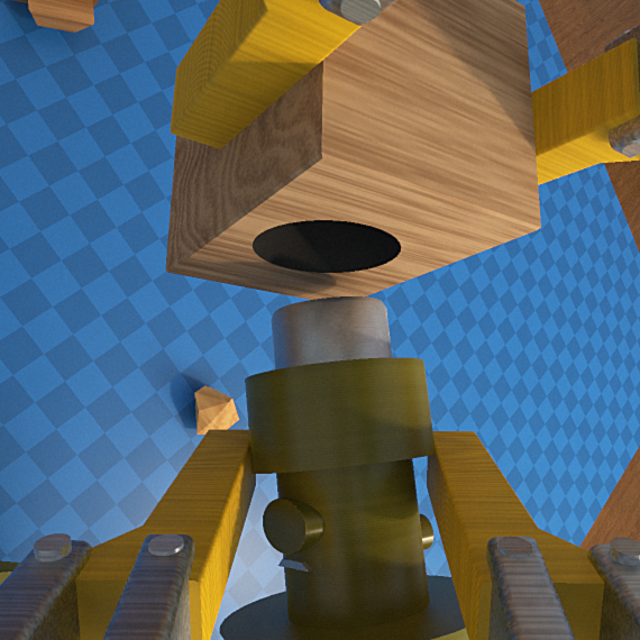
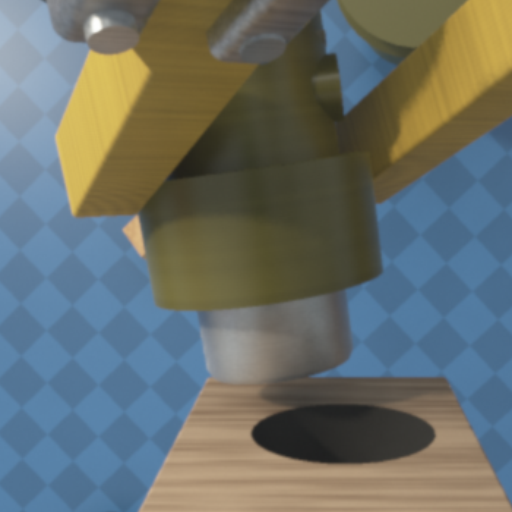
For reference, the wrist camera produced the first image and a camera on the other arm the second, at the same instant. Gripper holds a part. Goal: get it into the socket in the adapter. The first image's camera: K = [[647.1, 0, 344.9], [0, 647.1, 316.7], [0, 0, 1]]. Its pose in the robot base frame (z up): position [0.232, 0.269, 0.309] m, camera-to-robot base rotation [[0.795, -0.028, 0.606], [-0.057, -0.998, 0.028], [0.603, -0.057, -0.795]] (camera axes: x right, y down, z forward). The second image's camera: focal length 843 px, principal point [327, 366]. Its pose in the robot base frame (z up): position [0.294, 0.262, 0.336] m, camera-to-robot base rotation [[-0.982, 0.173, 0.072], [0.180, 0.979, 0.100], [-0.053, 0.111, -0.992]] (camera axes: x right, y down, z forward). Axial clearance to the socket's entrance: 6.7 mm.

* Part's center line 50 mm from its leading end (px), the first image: [353, 557]
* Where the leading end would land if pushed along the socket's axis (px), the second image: [281, 402]
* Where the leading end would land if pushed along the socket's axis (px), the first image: [328, 278]

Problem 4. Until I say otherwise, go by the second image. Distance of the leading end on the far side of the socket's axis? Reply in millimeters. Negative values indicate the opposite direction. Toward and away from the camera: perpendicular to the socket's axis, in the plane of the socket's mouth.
14.8

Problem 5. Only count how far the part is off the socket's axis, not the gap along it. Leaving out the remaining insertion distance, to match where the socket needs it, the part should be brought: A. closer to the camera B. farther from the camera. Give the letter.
A
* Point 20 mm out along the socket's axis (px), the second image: [343, 299]
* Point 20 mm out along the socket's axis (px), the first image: [325, 354]

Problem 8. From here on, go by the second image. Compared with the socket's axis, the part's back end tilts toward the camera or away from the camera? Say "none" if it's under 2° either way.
none
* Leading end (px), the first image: [328, 309]
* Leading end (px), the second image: [281, 363]
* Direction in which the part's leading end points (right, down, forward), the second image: [0.13, 0.96, 0.25]
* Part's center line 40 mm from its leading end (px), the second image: [243, 112]

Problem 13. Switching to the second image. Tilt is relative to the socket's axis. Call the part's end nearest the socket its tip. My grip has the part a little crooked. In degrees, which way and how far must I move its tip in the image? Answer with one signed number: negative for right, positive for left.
8°

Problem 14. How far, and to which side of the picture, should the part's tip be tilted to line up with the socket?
8° to the left
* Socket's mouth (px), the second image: [343, 431]
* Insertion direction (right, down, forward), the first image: [0.01, -0.97, 0.25]
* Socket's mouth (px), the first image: [326, 249]
